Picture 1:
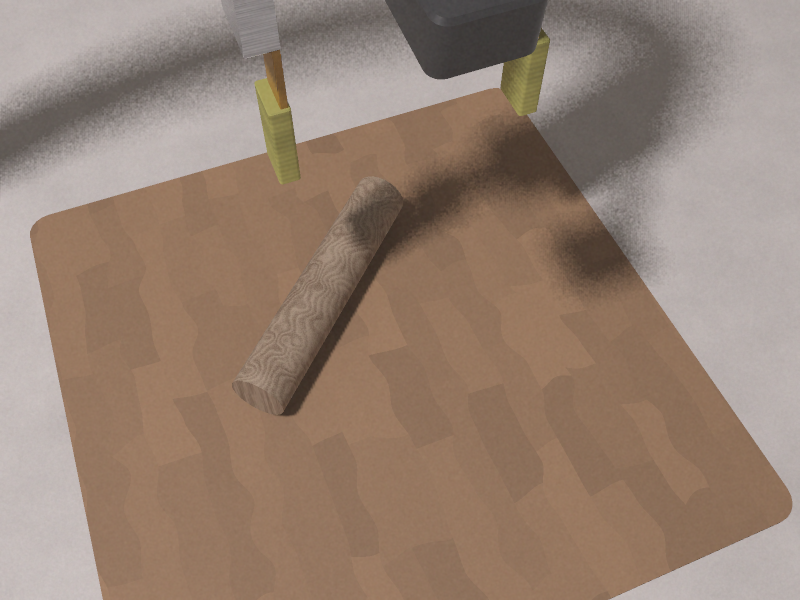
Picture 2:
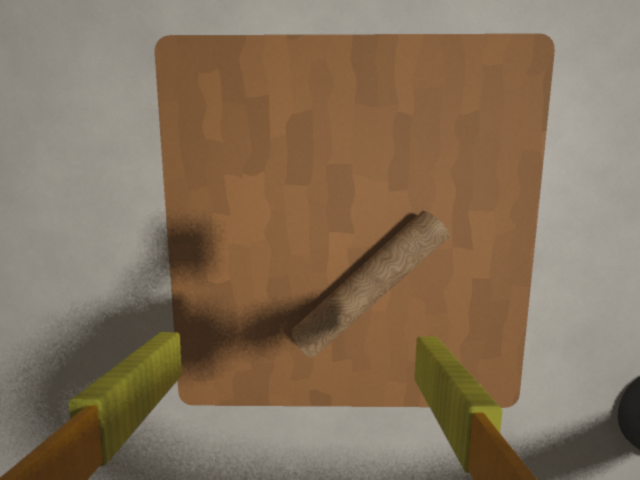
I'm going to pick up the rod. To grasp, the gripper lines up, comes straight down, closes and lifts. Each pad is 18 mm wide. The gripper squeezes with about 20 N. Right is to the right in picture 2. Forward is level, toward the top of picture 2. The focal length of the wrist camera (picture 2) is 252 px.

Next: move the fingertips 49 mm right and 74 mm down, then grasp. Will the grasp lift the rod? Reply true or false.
false

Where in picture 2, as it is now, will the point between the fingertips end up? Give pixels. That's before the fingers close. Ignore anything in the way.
(374, 298)

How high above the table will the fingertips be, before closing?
33 mm

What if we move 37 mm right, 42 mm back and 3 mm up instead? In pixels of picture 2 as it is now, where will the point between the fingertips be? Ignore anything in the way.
(380, 447)

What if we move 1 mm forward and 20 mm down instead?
(301, 331)

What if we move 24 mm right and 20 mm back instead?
(350, 397)

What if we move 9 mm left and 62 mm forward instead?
(275, 217)
